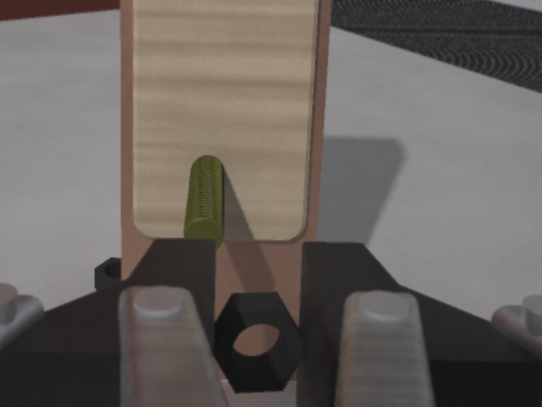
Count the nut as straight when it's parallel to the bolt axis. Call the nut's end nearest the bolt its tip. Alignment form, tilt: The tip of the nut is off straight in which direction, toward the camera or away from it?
The tip is off straight by 10° away from the camera.
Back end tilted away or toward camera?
toward
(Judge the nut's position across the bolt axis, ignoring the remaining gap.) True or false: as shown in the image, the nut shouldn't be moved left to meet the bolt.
False
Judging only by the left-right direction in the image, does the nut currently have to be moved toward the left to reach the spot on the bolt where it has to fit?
Yes
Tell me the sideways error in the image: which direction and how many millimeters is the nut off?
Right, 7 mm
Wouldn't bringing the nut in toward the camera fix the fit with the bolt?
Yes
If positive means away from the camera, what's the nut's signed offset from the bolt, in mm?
+2 mm
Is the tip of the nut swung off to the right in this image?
No.
